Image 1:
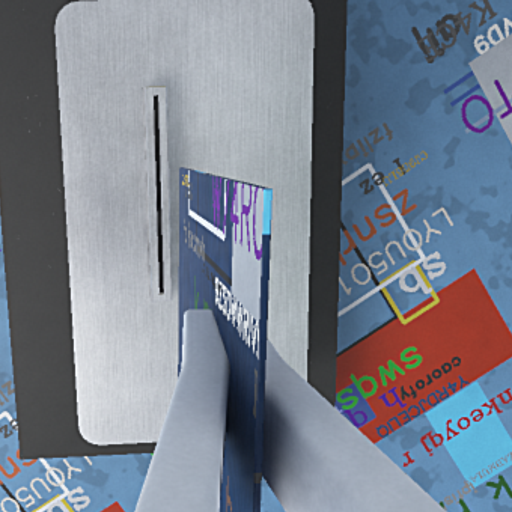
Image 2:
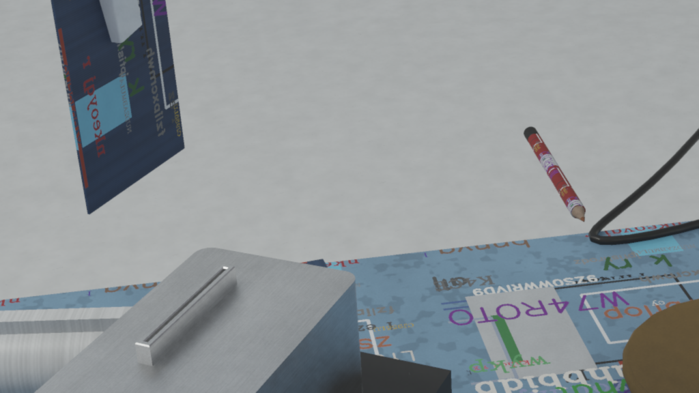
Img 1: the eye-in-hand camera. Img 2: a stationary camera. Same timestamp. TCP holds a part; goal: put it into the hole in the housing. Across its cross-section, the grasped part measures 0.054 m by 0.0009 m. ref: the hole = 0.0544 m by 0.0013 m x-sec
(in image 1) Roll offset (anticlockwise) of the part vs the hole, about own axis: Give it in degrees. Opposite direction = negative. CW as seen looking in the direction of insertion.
-2
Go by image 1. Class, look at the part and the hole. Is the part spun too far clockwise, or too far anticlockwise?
clockwise
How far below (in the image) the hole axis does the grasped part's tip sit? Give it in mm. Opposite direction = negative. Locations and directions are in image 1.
17.4
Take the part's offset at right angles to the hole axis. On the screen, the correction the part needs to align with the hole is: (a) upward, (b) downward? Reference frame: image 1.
(a) upward
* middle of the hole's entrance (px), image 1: [158, 197]
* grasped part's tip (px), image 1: [180, 296]
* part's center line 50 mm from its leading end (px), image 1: [213, 354]
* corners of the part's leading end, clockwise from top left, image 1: [179, 174], [183, 174], [181, 408], [177, 408]
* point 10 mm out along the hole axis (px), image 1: [161, 199]
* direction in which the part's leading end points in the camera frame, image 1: [-0.03, -0.26, 0.96]
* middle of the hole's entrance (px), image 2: [187, 302]
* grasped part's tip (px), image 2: [138, 179]
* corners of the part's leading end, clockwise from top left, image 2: [90, 212], [180, 149], [182, 150], [92, 213]
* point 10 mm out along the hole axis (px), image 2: [184, 278]
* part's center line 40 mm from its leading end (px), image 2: [121, 66]
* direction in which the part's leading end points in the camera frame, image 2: [0.06, 0.90, 0.44]
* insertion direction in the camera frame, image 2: [0.06, 0.90, 0.44]
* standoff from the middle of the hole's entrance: 57.4 mm
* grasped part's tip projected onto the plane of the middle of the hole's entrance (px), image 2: [160, 326]
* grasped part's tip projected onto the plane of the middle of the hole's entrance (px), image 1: [159, 259]
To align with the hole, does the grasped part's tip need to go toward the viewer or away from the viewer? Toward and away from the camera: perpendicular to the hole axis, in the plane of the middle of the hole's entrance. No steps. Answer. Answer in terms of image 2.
away
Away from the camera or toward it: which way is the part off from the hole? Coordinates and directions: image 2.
toward
